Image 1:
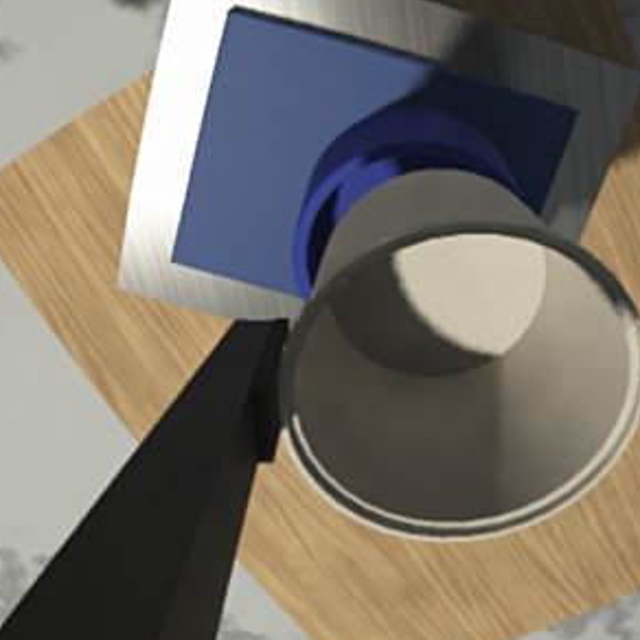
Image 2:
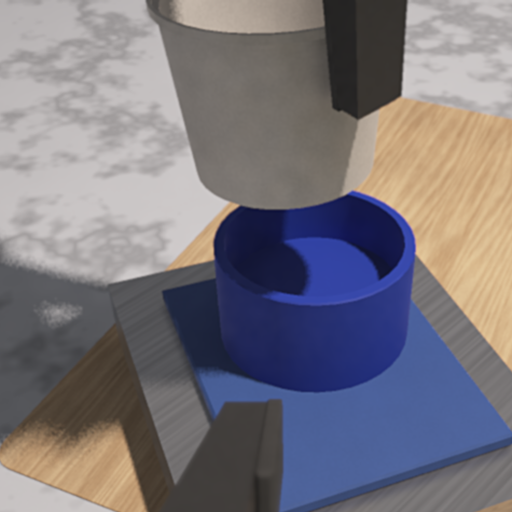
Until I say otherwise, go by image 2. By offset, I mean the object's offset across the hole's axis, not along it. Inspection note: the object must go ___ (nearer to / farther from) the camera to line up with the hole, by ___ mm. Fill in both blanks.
Farther from, 2.1 mm
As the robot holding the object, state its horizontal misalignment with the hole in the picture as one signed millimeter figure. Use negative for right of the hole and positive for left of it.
+7.5 mm
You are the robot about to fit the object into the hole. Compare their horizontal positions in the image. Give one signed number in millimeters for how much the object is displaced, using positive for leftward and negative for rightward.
+7.5 mm
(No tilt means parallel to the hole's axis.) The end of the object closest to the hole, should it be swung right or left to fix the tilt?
It should be swung left.
